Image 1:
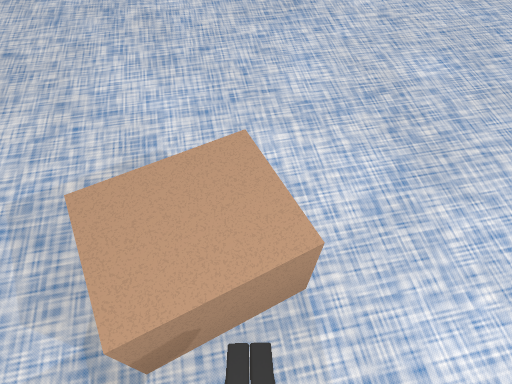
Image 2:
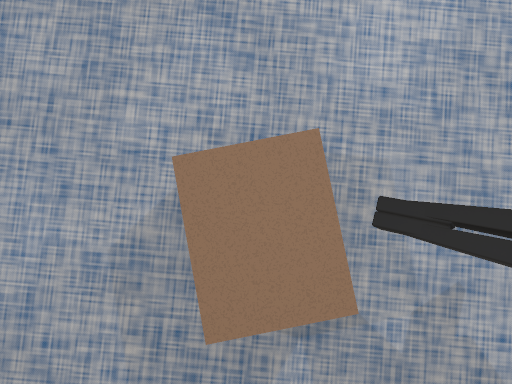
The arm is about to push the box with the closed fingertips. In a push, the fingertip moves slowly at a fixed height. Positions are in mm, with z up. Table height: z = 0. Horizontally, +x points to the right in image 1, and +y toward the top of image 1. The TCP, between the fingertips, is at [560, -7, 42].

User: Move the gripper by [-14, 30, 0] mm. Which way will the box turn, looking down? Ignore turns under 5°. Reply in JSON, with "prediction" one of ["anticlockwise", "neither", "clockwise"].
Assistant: {"prediction": "neither"}

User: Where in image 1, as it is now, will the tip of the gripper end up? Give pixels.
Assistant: [211, 265]
